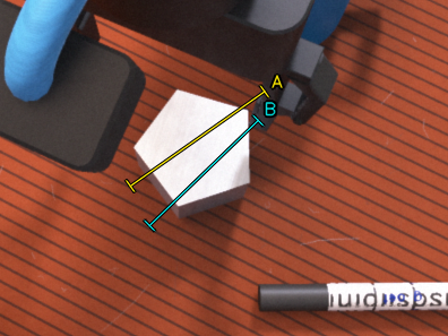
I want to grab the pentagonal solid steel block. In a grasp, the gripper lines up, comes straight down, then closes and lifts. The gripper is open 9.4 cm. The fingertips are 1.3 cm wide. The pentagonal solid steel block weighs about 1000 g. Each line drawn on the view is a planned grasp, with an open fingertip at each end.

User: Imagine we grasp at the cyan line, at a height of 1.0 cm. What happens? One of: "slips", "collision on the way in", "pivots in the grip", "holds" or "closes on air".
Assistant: holds
